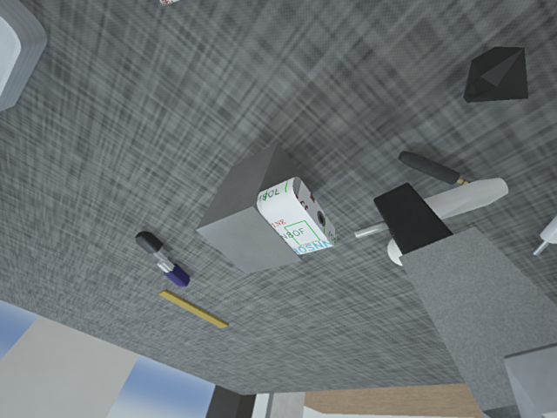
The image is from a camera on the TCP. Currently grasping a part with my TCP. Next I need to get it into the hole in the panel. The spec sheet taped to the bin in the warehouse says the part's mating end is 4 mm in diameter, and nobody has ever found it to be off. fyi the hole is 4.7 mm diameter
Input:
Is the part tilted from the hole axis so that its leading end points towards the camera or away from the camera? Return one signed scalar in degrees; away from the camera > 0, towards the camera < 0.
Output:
-10.6

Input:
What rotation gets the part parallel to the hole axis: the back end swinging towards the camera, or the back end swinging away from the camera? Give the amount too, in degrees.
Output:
Towards, 10.6°

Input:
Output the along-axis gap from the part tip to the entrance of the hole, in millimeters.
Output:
17.7 mm

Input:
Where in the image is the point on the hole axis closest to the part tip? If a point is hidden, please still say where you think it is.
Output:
[352, 208]

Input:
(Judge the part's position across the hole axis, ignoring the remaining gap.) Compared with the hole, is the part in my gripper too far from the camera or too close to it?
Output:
It's too close to the camera.

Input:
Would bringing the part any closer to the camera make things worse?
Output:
Yes

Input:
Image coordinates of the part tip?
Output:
[355, 234]

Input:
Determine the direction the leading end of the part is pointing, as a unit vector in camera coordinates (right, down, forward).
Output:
[-0.87, 0.36, 0.33]

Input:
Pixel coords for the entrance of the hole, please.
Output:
[321, 218]

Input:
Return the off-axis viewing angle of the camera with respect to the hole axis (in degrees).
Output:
67.8°

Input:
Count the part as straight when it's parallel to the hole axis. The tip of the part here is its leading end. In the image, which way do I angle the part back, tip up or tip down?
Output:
Tip up

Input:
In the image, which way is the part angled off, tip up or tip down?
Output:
Tip down

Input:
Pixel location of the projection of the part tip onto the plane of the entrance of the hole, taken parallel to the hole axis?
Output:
[321, 244]
